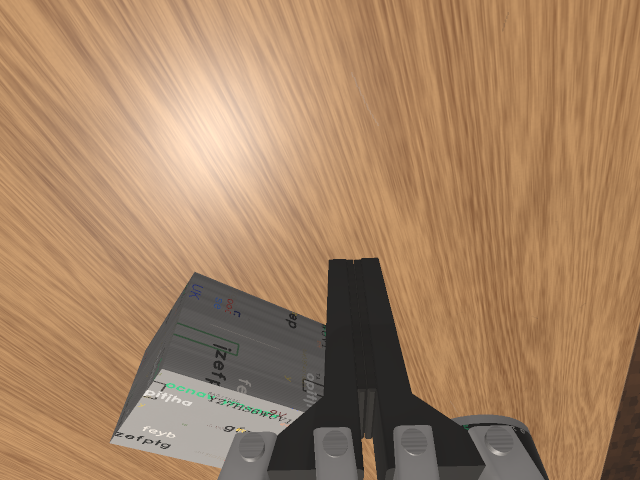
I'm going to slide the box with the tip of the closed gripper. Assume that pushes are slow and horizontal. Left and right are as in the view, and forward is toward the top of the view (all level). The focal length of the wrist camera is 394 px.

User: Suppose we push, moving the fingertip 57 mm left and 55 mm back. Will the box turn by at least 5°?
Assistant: Yes.
